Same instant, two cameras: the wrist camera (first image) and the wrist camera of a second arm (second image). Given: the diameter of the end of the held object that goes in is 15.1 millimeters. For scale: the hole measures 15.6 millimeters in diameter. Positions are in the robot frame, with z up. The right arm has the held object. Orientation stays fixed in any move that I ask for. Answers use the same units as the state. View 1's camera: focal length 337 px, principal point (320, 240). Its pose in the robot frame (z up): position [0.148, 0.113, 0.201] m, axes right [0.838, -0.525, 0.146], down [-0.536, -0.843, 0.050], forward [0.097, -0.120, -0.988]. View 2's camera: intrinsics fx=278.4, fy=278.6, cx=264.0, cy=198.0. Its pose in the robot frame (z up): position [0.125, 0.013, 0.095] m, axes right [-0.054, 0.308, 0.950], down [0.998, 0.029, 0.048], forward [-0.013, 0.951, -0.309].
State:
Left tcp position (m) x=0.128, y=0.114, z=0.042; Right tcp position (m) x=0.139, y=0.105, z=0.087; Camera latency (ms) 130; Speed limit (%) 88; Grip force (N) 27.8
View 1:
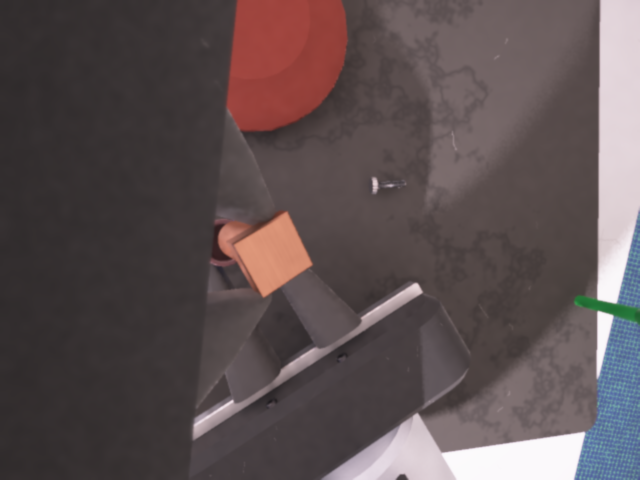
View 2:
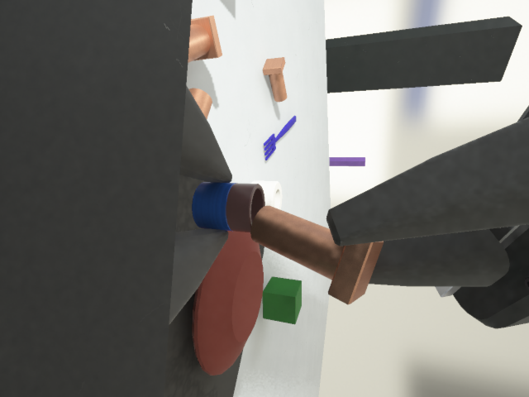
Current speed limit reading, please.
88%

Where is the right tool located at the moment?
x=0.139, y=0.105, z=0.087

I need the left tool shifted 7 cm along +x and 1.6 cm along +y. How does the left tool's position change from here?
x=0.070, y=0.016, z=0.000

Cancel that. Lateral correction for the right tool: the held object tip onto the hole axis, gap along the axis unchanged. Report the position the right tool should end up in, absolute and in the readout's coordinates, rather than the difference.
x=0.133, y=0.107, z=0.087
